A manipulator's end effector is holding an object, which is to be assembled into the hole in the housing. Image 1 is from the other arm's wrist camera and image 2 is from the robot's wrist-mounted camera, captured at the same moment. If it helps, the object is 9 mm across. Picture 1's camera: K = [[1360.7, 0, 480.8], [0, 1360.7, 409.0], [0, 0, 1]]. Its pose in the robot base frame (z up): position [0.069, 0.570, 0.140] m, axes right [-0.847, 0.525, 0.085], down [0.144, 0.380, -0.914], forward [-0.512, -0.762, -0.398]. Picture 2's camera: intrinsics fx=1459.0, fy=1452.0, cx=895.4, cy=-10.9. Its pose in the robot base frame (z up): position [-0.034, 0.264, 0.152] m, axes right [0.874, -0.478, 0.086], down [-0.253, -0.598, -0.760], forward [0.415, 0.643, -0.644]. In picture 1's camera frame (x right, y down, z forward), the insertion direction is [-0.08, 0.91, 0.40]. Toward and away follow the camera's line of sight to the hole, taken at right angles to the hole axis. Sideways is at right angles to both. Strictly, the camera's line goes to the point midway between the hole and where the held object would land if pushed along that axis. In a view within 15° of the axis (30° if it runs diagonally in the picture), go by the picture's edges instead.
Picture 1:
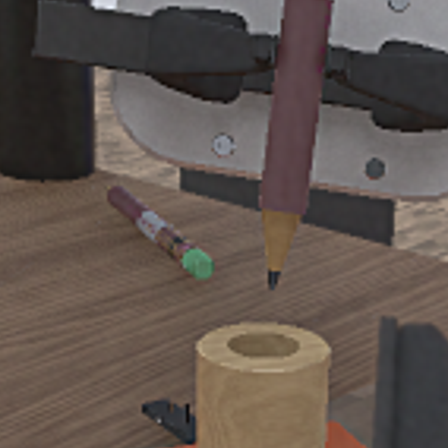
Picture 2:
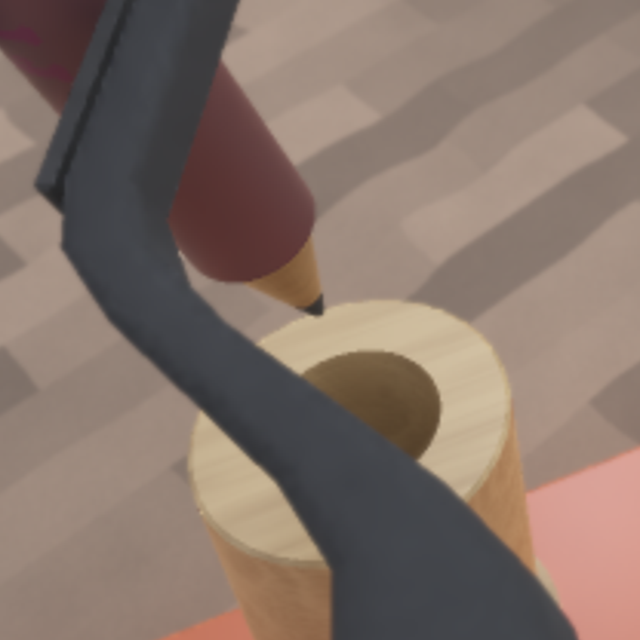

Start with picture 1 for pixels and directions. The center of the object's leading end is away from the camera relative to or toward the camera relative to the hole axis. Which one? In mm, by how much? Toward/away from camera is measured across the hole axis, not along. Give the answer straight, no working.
toward, 2.0 mm
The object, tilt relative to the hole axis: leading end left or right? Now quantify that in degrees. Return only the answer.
left, 6°
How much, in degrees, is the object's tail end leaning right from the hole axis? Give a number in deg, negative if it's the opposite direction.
6
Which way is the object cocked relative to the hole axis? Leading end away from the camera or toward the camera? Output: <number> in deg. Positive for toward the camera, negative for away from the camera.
13
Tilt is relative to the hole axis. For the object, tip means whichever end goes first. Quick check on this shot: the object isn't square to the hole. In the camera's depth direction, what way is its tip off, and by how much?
Toward the camera, 13°
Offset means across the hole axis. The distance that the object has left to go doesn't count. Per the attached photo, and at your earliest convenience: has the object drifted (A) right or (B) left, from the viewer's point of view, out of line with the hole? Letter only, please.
A
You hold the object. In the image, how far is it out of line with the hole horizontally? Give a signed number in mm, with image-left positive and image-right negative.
-1.2 mm
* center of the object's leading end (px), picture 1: (271, 290)
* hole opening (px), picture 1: (264, 345)
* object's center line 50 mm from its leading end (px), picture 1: (306, 21)
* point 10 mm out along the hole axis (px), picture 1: (265, 296)
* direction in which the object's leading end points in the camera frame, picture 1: [-0.15, 0.97, 0.17]
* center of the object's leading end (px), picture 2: (318, 312)
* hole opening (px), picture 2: (353, 420)
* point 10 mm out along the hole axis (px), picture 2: (333, 348)
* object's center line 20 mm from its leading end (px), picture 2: (224, 190)
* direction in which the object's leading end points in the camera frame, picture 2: [0.00, 0.59, 0.81]
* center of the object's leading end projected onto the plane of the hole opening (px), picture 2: (343, 400)
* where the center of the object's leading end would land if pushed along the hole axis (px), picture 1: (270, 349)
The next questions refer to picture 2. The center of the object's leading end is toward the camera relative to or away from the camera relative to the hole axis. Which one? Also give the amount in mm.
away, 2.3 mm
